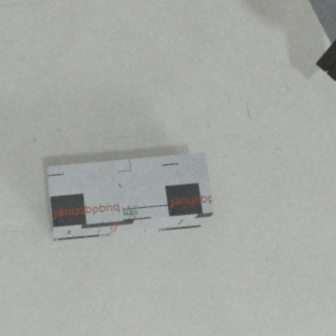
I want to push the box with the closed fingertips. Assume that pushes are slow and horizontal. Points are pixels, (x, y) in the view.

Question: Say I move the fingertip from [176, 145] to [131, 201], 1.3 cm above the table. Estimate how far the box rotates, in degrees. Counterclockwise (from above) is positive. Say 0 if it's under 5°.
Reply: -28
